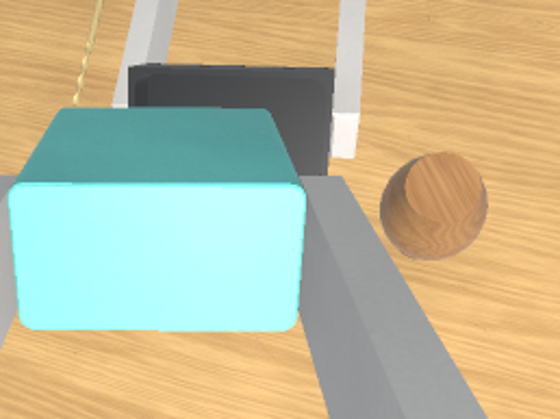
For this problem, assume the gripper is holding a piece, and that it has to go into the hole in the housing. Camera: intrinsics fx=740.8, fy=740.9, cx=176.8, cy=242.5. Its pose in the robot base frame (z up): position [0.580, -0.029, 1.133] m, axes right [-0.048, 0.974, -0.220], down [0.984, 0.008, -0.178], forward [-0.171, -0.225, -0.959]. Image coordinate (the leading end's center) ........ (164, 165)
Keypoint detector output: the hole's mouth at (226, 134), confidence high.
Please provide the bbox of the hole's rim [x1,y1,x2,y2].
[134, 73, 327, 195]
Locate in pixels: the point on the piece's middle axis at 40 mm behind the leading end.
(158, 239)
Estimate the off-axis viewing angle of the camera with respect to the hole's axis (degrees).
11 degrees
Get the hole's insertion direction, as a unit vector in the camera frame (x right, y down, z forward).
[0.20, -0.27, 0.94]
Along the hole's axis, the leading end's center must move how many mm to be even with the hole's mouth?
Hard to tell when looking along the axis: probably 28 to 48 mm. A side view would settle it.
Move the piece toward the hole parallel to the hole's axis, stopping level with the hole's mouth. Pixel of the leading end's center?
(192, 143)
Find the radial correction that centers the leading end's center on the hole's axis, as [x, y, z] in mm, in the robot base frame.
[-2.1, 9.1, 0.8]
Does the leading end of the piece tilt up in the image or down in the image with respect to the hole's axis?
up
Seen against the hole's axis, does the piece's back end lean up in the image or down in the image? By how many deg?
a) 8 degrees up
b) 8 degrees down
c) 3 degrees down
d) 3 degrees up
b
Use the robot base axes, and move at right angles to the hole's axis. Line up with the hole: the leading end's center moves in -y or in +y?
+y
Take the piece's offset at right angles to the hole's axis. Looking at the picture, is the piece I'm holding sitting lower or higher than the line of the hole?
lower
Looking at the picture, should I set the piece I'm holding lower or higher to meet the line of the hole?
higher
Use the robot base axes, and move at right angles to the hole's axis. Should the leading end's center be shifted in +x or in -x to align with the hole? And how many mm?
-x, 2.1 mm
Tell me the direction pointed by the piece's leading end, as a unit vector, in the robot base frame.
[-0.56, -0.20, -0.80]
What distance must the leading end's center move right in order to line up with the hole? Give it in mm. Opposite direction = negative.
9.0
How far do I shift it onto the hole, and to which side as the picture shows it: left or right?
9.0 mm to the right
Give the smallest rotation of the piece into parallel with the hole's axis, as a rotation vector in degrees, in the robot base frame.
[10, -9, -5]
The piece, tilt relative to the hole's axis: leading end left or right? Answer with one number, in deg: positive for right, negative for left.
-11
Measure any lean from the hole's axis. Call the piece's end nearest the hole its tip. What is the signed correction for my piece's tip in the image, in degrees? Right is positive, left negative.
11°
